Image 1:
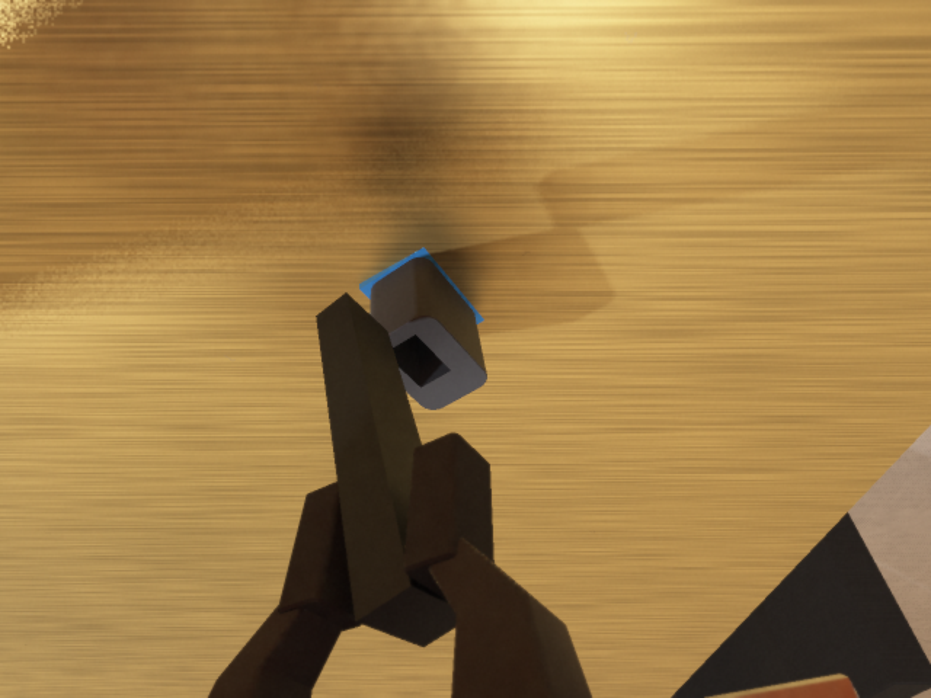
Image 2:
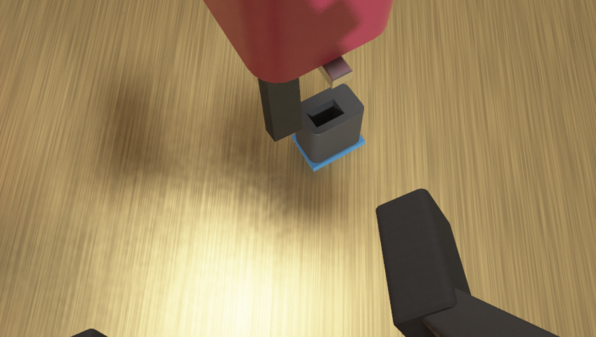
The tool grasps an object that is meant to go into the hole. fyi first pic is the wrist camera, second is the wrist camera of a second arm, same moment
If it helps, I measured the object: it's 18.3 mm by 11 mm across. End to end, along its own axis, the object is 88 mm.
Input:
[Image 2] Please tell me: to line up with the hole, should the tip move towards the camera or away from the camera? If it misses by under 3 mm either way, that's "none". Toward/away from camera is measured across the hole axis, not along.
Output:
Away

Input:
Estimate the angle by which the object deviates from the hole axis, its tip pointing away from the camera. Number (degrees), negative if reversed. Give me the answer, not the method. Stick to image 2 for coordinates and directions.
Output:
-10

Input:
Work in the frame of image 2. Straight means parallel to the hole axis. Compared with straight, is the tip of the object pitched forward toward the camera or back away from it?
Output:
The tip is pitched forward toward the camera.

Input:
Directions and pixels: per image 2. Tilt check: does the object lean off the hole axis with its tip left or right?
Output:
Right
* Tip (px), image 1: [352, 323]
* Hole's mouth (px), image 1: [418, 362]
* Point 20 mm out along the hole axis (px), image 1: [421, 406]
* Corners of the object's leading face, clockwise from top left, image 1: [315, 315], [346, 292], [387, 331], [359, 352]
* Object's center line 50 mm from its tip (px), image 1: [380, 451]
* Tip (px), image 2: [284, 129]
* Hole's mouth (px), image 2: [325, 113]
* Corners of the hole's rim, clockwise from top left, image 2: [305, 112], [333, 98], [344, 113], [316, 127]
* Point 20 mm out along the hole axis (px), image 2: [326, 93]
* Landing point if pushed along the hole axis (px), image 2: [284, 136]
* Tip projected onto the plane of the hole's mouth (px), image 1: [354, 307]
